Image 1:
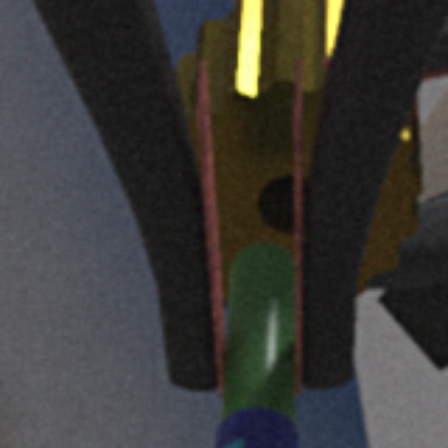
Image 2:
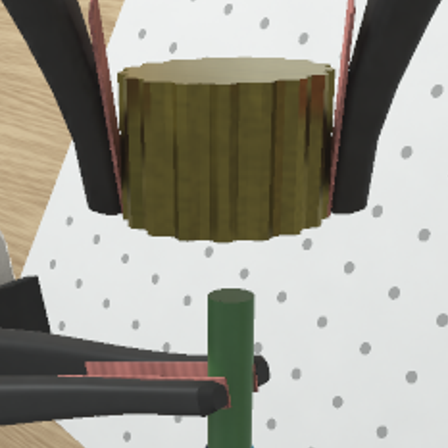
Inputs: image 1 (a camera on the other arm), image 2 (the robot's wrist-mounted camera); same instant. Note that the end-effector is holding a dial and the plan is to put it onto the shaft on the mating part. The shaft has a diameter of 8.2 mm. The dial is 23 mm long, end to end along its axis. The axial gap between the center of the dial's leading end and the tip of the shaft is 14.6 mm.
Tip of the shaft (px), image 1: (263, 271)
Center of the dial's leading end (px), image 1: (290, 204)
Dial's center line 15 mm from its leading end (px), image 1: (292, 138)
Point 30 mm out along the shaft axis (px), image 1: (269, 132)
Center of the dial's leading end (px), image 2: (224, 215)
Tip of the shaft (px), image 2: (231, 295)
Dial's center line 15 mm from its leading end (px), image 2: (225, 121)
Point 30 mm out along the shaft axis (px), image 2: (233, 115)
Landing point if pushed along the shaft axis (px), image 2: (224, 300)
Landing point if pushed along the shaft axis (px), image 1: (288, 275)
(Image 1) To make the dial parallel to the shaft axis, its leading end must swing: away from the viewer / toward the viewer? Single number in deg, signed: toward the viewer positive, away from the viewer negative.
0
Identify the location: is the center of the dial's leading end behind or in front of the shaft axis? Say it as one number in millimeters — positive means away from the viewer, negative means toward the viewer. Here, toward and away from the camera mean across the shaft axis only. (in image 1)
0.5
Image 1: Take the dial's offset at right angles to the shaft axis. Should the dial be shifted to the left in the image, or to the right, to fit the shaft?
It should be shifted to the left.
